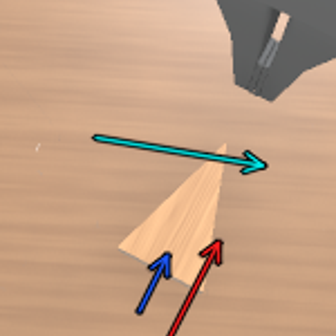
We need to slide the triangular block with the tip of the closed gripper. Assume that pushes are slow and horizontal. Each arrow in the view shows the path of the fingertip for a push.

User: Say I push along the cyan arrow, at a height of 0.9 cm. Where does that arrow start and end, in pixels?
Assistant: From (95, 137) to (262, 165)

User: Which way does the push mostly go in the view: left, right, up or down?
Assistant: right

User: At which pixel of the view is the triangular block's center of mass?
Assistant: (182, 228)

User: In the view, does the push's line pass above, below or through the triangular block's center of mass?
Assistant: Above it

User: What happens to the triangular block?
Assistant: It slides, and turns clockwise by about 30° (seen from above).
